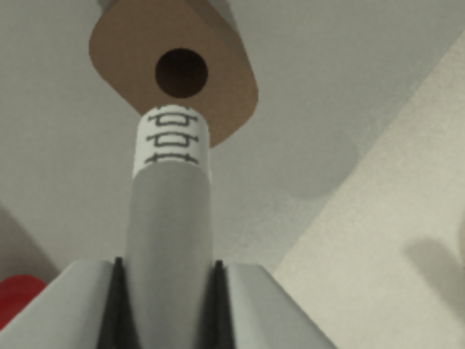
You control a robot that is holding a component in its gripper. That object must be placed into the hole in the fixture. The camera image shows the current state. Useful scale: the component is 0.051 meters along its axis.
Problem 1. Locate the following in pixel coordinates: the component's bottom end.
(173, 130)

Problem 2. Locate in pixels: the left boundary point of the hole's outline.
(154, 72)

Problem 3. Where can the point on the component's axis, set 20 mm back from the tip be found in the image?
(170, 206)

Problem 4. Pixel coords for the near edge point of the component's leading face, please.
(174, 103)

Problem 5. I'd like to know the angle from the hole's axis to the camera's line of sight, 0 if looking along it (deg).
19 degrees

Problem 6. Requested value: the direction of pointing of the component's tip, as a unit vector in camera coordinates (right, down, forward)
[-0.01, -0.60, 0.80]

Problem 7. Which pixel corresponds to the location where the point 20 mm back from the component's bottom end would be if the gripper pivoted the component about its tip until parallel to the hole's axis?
(170, 180)

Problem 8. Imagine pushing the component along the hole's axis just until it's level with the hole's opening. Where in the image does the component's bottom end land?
(176, 63)

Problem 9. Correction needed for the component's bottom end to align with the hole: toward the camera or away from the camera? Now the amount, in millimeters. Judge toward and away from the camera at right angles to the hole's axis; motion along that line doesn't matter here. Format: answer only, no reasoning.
away, 3.0 mm

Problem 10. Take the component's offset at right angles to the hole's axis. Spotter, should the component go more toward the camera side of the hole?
No

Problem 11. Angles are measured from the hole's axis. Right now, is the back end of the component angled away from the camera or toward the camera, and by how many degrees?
Away from the camera, 17 degrees

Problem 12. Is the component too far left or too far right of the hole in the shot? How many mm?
Left, 1.4 mm

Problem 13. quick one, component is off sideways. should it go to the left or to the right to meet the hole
to the right
